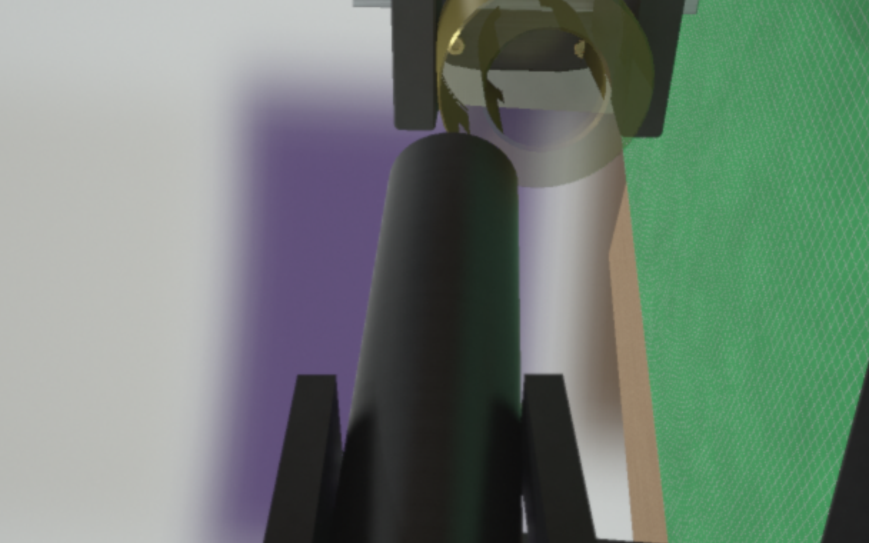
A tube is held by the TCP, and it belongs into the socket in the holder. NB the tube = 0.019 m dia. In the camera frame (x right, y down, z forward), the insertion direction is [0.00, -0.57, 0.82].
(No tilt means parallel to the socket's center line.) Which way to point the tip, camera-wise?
Away from the camera.
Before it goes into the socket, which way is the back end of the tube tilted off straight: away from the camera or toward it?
The back end is tilted 10° away from the camera.
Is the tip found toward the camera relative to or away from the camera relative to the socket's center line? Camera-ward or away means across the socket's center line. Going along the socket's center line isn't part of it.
Away
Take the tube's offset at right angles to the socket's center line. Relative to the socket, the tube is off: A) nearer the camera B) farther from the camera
B
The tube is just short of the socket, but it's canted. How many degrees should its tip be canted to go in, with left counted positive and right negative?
+6°
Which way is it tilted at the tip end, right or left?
right
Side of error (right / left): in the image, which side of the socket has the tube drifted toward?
Left
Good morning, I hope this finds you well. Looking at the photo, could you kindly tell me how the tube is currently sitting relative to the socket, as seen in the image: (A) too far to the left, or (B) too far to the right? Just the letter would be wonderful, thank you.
A
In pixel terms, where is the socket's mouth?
(545, 92)
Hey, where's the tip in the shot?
(453, 186)
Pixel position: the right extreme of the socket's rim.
(606, 80)
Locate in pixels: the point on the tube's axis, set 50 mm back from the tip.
(430, 482)
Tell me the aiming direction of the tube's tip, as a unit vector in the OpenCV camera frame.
[0.07, -0.71, 0.70]
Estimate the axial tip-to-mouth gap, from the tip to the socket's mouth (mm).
16.3 mm
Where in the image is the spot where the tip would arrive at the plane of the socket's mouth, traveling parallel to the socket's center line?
(451, 140)
